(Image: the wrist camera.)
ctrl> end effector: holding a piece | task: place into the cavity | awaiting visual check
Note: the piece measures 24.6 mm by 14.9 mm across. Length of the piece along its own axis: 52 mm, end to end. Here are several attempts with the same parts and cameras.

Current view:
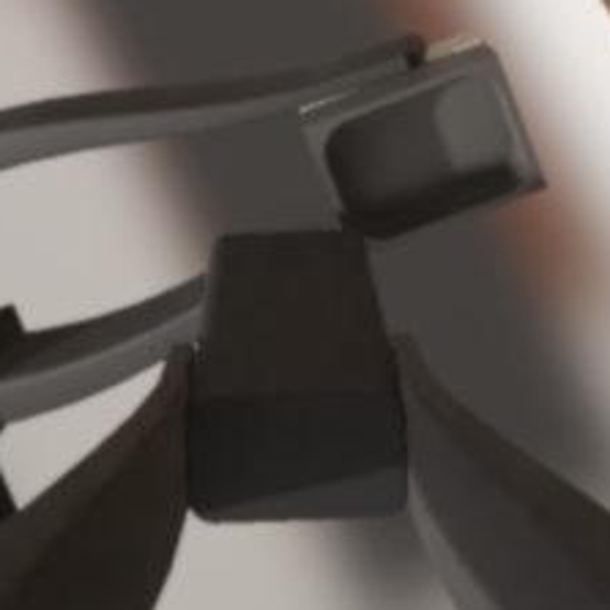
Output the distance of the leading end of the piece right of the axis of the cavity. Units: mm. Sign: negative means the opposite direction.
-25
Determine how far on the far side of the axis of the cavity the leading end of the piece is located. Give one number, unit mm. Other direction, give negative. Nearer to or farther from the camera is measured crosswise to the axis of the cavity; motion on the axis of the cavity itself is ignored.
14
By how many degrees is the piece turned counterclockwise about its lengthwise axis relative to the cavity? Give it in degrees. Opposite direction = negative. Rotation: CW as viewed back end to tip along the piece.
-19

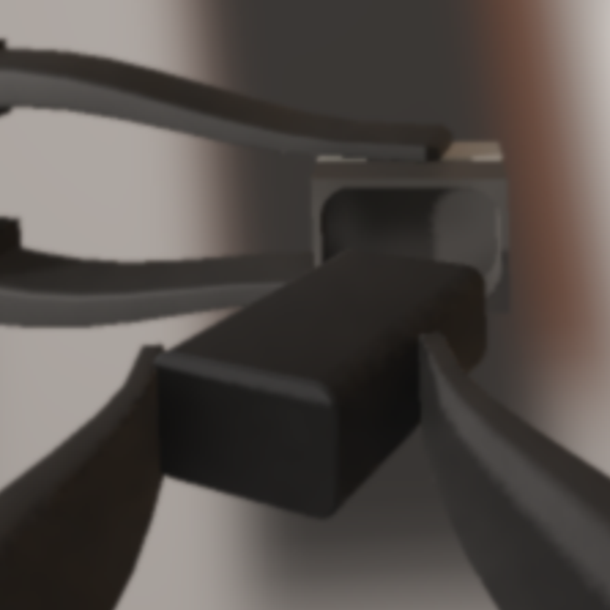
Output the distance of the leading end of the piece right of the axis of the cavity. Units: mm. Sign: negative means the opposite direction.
0
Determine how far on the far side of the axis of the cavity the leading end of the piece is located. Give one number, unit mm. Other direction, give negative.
4
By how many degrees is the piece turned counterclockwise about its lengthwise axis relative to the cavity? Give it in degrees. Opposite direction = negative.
0

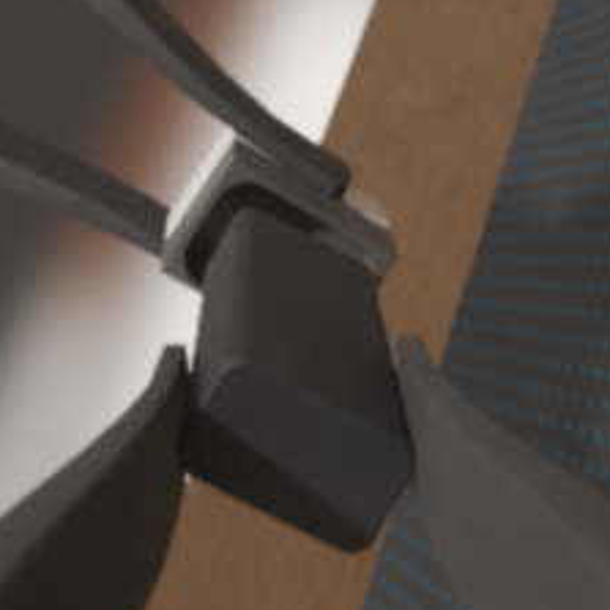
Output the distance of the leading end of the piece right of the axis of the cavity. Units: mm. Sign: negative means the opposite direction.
1
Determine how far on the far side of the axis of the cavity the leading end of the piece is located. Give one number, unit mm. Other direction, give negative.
-2
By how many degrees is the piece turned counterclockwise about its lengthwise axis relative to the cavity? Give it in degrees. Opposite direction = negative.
5

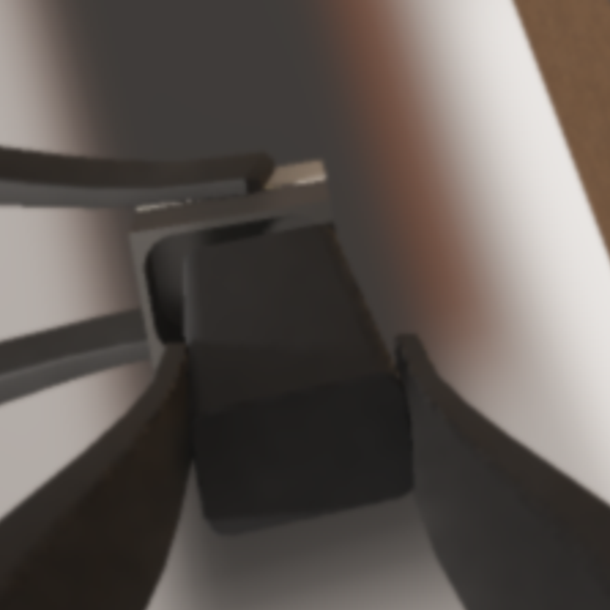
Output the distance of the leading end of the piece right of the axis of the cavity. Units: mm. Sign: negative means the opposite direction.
4
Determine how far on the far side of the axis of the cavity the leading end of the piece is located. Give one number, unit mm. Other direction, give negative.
-2
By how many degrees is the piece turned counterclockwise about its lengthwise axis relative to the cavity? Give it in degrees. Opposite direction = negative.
1

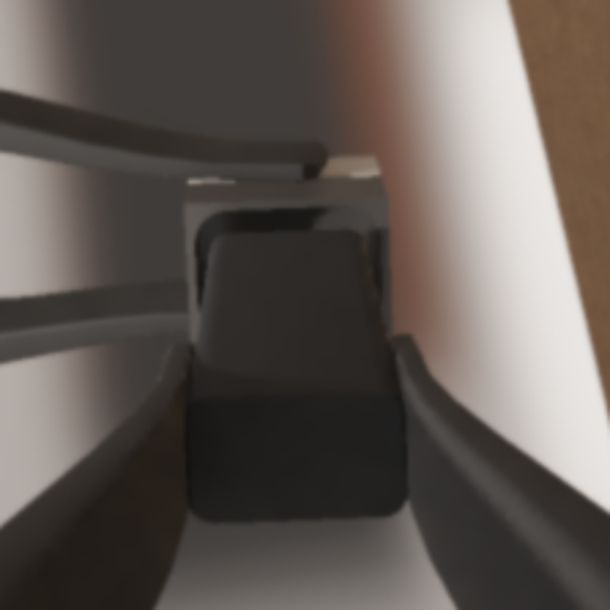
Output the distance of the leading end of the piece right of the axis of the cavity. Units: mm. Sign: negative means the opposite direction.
0
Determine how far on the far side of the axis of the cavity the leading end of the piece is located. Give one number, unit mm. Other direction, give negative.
0
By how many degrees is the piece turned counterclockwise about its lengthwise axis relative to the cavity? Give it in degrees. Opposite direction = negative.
0

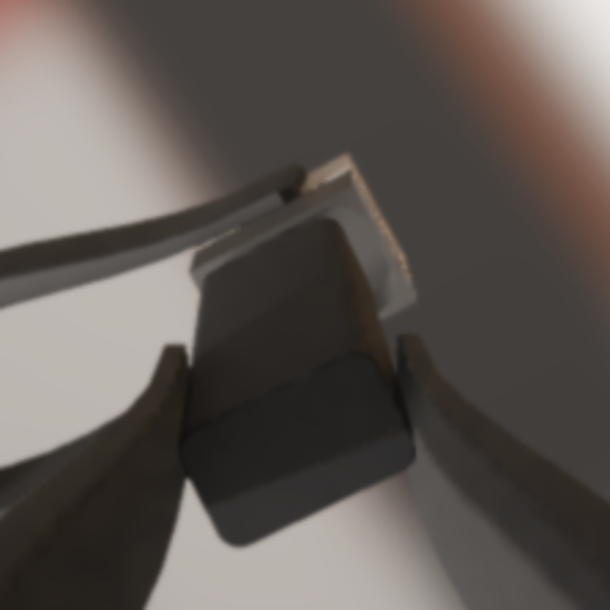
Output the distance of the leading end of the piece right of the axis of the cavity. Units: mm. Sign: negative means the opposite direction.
-3
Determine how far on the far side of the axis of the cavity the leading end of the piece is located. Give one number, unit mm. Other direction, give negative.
-6
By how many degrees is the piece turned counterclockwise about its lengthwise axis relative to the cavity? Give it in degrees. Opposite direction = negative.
-2

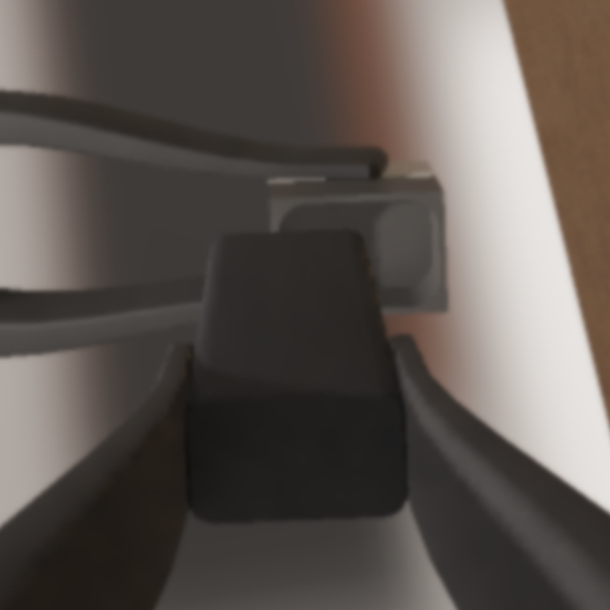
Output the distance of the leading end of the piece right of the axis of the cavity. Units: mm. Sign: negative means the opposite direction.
-12
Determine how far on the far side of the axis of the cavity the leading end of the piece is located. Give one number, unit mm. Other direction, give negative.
-9
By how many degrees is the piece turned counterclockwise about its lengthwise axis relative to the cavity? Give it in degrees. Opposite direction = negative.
0

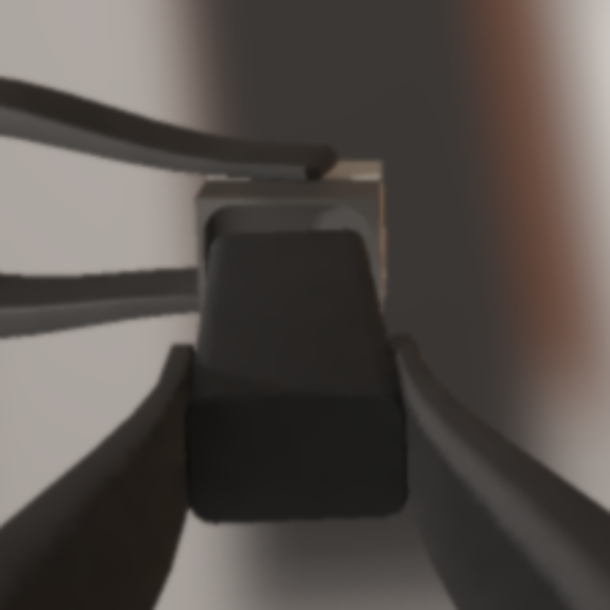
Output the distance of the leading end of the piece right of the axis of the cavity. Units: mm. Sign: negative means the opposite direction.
1
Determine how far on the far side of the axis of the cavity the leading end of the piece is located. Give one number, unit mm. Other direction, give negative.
-6
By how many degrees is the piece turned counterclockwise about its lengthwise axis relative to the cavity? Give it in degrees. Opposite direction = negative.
0
